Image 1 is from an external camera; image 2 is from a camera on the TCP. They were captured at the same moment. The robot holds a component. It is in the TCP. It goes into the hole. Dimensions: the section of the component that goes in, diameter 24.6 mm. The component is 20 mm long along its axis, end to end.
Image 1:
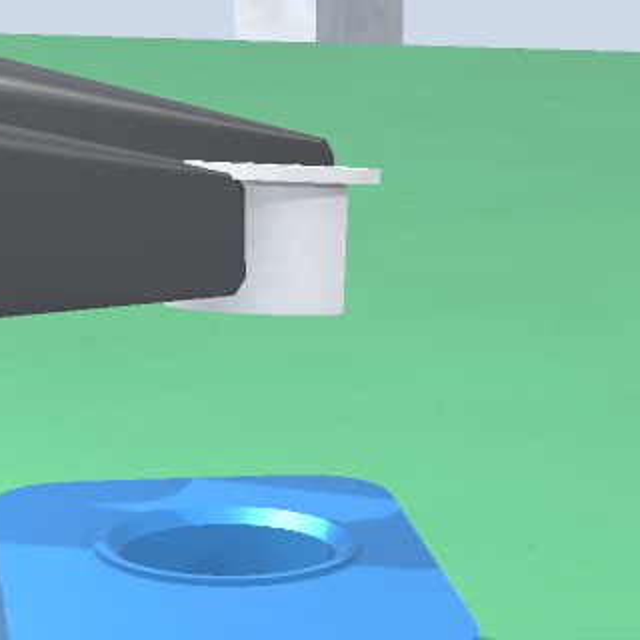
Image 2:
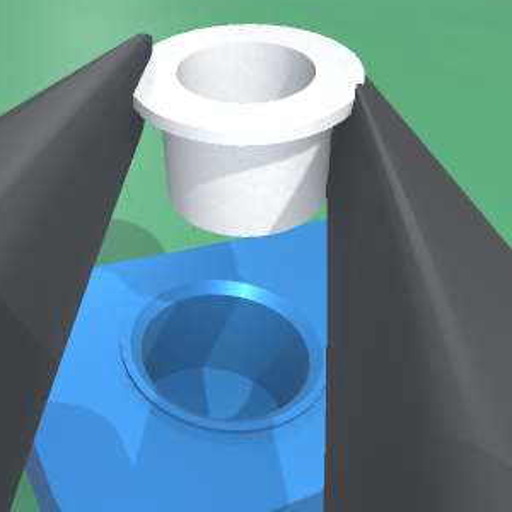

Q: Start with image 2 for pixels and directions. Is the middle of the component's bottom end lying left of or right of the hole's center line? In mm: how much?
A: 1.9 mm left

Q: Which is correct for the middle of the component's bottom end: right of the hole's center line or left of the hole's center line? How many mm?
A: 1.9 mm left

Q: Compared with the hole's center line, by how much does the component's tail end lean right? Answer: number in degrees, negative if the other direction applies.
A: -9

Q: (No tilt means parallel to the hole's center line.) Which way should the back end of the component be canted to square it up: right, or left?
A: It should be canted right.

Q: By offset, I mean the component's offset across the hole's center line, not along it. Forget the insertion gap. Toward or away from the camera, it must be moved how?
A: Toward the camera

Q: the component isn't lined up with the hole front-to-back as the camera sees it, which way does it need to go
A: forward, toward the camera

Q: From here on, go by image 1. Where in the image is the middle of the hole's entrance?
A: (227, 539)

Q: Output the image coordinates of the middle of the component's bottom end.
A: (253, 308)

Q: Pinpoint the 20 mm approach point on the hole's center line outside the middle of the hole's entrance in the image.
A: (225, 400)

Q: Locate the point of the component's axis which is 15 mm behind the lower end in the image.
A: (257, 200)

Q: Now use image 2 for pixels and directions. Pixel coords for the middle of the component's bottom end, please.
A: (247, 185)

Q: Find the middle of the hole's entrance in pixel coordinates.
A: (227, 345)

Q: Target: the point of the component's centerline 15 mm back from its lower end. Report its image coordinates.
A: (246, 101)

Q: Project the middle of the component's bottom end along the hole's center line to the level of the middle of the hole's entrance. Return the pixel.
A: (220, 329)

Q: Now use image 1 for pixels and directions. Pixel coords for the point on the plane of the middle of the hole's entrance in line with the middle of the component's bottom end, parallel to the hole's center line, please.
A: (256, 539)
